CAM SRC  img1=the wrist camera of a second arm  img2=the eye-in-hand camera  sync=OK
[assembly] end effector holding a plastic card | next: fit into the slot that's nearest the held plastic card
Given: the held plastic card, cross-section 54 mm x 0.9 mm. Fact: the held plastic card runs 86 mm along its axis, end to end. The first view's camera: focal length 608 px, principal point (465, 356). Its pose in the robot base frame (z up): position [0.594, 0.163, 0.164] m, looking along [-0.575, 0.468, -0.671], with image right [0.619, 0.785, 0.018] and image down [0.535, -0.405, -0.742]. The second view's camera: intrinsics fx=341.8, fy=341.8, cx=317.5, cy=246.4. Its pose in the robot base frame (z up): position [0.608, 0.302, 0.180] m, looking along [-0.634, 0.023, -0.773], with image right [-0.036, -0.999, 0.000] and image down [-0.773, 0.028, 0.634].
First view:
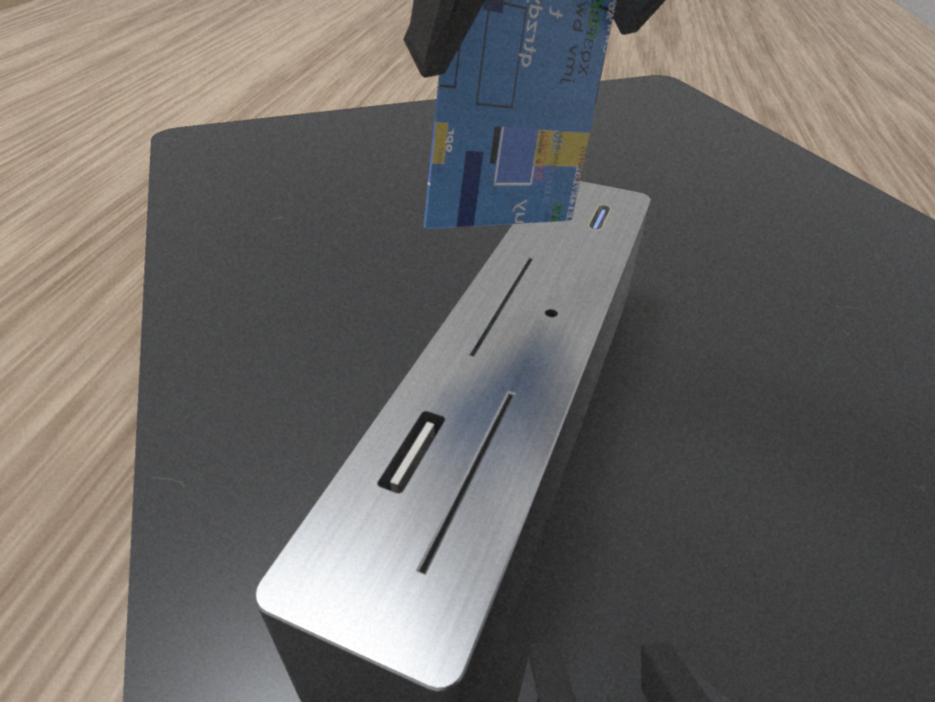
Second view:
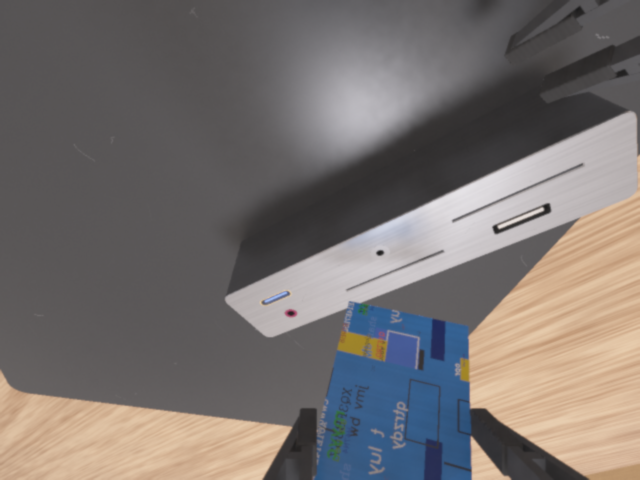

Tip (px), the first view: (504, 224)
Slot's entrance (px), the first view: (504, 301)
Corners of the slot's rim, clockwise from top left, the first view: (528, 258), (531, 259), (474, 353), (470, 351)
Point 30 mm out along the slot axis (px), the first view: (510, 214)
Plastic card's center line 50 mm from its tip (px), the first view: (536, 21)
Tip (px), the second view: (406, 313)
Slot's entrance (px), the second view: (392, 271)
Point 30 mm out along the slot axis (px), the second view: (403, 317)
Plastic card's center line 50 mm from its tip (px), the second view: (393, 429)
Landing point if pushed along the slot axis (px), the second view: (396, 271)
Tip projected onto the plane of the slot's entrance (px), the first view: (499, 303)
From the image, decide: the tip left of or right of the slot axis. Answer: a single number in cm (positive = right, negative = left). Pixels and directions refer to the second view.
+0.18
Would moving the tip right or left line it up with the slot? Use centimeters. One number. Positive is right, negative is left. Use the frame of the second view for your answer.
-0.18
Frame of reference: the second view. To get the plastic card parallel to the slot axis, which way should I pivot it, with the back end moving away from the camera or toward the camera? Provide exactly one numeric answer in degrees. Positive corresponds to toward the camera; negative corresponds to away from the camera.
+5
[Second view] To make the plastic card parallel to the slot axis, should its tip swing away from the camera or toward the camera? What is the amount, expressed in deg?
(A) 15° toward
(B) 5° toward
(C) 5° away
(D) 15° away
C
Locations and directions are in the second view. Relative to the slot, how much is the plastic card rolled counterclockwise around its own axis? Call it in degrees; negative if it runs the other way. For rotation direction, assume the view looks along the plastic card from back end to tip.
-31
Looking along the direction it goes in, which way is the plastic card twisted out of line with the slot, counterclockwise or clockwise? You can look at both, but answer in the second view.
It's twisted 31° clockwise out of line.
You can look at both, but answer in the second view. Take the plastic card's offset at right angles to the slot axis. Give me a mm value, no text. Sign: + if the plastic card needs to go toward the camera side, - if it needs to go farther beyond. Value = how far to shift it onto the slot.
0.6
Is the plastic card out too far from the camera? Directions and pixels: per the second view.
Yes
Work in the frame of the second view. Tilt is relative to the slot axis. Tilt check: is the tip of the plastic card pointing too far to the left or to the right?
right
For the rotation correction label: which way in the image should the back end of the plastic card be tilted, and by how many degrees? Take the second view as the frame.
Right, 17°
